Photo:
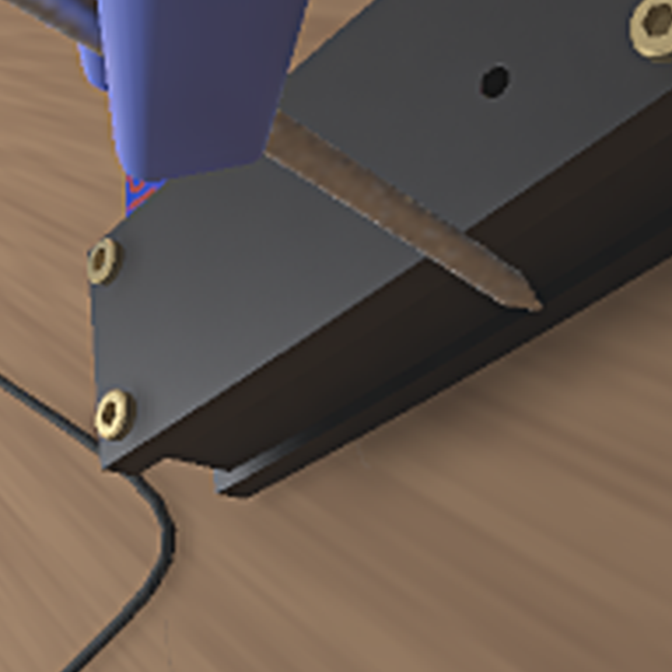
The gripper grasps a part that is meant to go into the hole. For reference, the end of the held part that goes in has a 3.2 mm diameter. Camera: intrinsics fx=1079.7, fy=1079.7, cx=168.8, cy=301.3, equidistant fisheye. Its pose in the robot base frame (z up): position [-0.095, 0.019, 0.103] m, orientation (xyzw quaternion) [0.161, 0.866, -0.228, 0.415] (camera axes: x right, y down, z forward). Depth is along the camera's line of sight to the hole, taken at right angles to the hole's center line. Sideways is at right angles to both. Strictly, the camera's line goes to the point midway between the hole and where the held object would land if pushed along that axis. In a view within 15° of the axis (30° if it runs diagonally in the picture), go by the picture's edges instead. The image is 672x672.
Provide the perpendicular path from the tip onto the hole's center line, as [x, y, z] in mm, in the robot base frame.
[-3.1, -25.4, 0.0]
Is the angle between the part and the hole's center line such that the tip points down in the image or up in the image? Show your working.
Tip at (539, 307)
50 mm back along its center line: (92, 22)
If it were straight, that would be at (63, 96)
The difference has a component of 77.1 px up in the image
At about 16.08 px/mm, that's 77.1 / 16.08 = 4.8 mm
Its tail end leans asin(4.8 / 50) = 6° that way, so its tip points down in the image
Answer: Down
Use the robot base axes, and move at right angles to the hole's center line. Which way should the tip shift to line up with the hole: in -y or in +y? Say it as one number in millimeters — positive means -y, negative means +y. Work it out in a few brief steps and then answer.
Move down in the image ≈ -16.6 mm, along [0.83, 0.55, 0.00]
Move away from the camera ≈ 19.5 mm, along [0.55, -0.83, 0.00]
y: -16.6 × 0.55 + 19.5 × -0.83 = -25.3 mm
Answer: +25.3
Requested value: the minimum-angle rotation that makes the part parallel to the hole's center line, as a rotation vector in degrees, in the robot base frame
[-5, 4, 0]
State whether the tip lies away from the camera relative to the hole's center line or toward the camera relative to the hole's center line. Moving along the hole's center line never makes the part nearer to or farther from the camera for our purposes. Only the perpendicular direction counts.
Toward
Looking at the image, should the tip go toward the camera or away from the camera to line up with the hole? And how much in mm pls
Away, 19.5 mm
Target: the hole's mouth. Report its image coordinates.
(494, 81)
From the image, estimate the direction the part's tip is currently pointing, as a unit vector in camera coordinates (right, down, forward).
[0.76, 0.36, 0.54]
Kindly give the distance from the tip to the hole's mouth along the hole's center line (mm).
0.2 mm
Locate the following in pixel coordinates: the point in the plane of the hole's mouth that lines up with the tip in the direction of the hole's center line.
(540, 308)
